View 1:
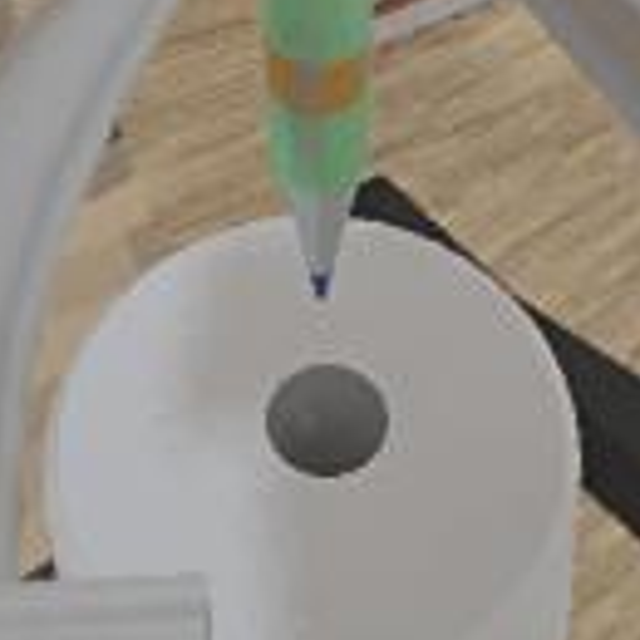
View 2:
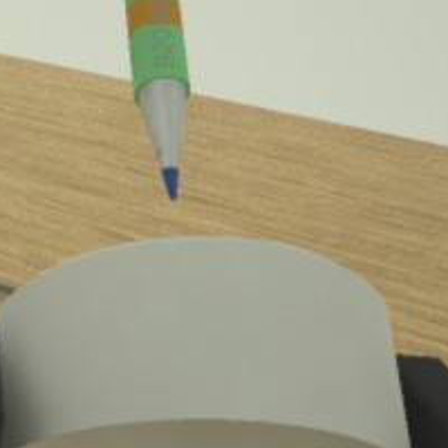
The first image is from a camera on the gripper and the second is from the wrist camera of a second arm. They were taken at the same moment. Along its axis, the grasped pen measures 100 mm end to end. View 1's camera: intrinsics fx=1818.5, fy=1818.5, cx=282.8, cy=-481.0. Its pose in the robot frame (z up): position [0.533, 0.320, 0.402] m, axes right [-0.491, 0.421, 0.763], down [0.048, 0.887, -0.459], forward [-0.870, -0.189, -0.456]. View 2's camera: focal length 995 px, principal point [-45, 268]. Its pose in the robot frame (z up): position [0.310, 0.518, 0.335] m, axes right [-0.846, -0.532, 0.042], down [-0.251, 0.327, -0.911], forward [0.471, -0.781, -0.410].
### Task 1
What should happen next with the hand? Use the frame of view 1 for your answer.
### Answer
Swing the grasped pen's back end 3.2° away from the camera, pivoting on its leading end. Shift the grasped pen 2 mm away from the camera. Then slide it straight in.
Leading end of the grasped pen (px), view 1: [321, 295]
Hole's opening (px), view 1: [326, 419]
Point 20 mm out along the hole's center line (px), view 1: [323, 304]
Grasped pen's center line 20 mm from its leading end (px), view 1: [319, 176]
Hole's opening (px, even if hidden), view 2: [190, 323]
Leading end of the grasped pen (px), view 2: [173, 199]
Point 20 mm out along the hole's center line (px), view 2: [184, 219]
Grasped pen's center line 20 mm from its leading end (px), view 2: [163, 106]
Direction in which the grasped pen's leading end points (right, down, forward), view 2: [-0.01, 0.89, -0.47]
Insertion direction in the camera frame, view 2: [-0.06, 0.87, -0.49]
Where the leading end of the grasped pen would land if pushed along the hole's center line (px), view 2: [179, 322]
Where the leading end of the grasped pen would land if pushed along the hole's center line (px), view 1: [325, 433]
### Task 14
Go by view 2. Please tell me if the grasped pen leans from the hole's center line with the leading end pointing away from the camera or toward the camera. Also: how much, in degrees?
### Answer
2.0° away
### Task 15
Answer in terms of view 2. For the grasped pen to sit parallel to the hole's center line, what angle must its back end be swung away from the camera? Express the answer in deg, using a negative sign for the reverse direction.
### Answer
2.0
